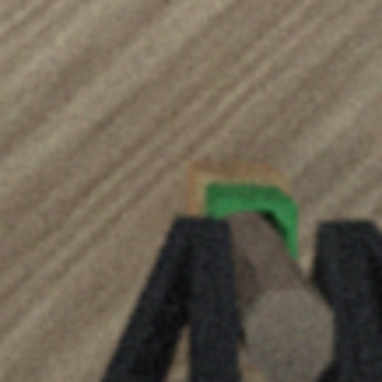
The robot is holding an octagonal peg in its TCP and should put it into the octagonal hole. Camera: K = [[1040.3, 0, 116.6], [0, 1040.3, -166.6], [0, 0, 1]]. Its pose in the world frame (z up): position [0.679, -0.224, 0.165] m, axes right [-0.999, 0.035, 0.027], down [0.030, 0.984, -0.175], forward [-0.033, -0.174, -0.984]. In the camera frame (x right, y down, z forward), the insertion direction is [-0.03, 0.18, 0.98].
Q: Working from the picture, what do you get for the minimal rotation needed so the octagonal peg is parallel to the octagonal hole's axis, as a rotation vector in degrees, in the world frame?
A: [2, -1, 0]
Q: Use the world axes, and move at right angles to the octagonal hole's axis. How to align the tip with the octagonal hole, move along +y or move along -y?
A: +y
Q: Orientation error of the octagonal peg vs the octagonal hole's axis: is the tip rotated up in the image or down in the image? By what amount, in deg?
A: 2° up
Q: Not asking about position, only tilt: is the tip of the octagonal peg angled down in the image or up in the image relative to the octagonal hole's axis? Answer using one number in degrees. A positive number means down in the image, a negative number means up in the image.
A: -2
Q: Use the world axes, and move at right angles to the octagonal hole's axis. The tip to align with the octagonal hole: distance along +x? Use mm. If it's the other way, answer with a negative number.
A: -3.2
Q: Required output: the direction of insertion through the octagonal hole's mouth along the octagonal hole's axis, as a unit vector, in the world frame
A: [0.00, 0.00, -1.00]
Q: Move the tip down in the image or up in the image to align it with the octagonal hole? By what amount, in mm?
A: 1.6 mm down
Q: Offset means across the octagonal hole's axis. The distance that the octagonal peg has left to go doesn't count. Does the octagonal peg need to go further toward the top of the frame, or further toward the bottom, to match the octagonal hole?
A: Further toward the bottom
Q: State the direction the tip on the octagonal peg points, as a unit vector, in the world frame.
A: [-0.02, -0.03, -1.00]
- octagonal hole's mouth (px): (257, 243)
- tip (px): (242, 246)
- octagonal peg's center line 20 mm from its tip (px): (269, 296)
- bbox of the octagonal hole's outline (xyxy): [225, 210, 289, 278]
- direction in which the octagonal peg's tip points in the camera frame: [-0.01, 0.15, 0.99]
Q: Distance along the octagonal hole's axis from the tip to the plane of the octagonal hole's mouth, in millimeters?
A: Unclear from nearly end-on: roughly 0 to 13 mm. A look from the side would help.
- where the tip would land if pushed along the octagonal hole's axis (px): (231, 230)
